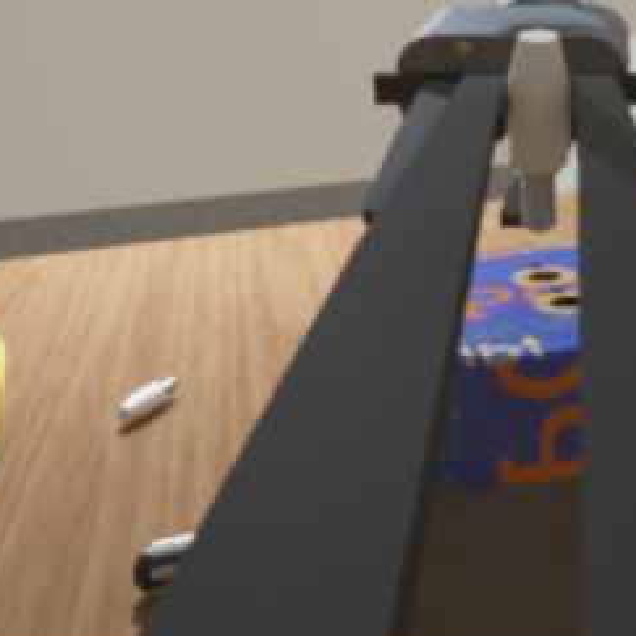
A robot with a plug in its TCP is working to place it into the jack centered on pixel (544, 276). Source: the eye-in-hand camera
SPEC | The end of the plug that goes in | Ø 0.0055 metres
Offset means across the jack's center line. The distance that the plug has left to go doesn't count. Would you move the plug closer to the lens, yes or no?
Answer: No
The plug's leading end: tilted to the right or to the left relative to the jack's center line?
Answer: Left
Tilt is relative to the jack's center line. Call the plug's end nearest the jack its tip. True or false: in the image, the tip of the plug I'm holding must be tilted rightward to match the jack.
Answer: True
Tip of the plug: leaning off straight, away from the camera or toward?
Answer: Away
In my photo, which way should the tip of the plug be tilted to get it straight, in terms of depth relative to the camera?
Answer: Toward the camera
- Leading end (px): (539,227)
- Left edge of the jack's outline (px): (526,277)
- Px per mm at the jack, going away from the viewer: 1.8
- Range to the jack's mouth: 17.6 cm
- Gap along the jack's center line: 10 mm
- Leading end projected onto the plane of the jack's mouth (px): (542,290)
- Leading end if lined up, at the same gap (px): (541,217)
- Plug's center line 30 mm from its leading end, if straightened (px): (530,35)
